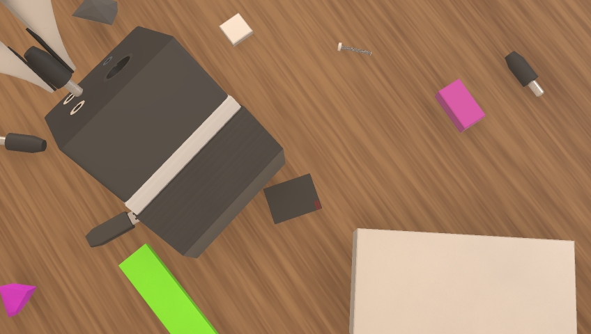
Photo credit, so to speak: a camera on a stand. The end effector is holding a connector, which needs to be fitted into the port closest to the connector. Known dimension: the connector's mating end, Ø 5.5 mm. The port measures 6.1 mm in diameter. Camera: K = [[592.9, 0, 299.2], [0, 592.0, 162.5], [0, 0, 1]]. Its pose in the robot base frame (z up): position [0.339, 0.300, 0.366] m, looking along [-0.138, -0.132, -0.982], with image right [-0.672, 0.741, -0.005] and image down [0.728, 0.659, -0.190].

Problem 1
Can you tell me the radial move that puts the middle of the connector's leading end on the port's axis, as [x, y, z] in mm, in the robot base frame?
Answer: [6.6, 0.5, 0.6]

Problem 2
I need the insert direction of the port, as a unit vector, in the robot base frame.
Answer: [0.00, 0.78, -0.63]

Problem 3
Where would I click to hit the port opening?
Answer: (77, 107)

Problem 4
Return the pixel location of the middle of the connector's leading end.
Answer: (80, 93)

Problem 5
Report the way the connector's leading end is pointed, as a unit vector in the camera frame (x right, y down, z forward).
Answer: [0.55, 0.57, 0.62]

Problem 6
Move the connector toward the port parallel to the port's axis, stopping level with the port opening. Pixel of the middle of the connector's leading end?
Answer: (85, 98)

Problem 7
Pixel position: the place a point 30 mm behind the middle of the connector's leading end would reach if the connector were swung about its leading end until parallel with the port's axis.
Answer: (35, 53)

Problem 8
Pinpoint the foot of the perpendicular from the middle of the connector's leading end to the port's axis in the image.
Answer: (71, 102)
